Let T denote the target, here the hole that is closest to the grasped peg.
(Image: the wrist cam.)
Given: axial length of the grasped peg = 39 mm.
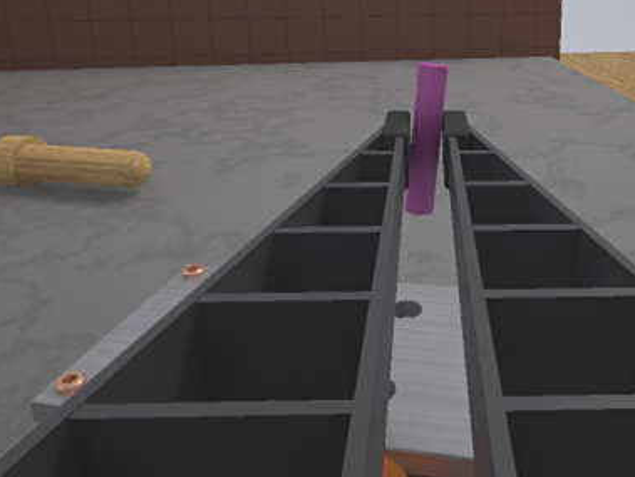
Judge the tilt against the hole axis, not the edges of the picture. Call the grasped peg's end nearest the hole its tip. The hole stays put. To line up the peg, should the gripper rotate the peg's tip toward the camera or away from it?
Rotate the tip 4° away from the camera.

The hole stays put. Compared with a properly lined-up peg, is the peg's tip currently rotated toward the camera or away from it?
The tip is rotated 4° toward the camera.

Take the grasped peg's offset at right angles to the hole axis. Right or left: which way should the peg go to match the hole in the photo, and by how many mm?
Left, 3.8 mm

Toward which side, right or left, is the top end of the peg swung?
right

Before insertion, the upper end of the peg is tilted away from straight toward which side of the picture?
Right
